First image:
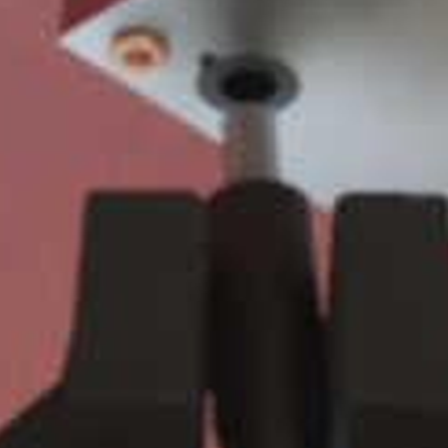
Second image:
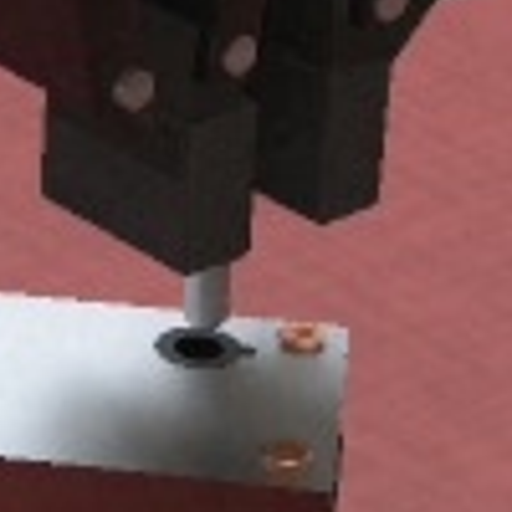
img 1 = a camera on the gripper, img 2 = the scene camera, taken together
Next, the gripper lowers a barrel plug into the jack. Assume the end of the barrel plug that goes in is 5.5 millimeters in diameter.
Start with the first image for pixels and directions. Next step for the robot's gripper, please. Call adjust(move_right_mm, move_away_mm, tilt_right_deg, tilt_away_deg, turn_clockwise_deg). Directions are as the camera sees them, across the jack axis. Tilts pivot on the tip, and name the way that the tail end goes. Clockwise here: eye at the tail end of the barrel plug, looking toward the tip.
adjust(-0.1, 1.0, -5, 1, 0)
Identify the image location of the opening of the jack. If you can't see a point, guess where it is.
(248, 86)
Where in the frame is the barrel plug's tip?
(248, 114)
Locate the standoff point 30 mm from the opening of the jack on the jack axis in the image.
(240, 357)
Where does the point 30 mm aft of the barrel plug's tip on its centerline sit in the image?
(270, 394)
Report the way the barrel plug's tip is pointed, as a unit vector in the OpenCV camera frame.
[-0.08, -0.81, 0.58]
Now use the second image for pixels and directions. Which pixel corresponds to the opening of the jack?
(198, 348)
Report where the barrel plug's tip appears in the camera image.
(206, 321)
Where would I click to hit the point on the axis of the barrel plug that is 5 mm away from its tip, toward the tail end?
(206, 286)
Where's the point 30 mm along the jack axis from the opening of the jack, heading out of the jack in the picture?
(215, 125)
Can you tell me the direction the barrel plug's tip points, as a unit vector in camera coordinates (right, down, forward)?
[0.09, 0.85, 0.52]
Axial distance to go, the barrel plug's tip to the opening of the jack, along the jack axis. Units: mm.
4 mm
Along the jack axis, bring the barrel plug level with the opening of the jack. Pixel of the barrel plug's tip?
(203, 351)
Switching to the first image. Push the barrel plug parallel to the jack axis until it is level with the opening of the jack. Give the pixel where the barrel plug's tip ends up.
(248, 80)
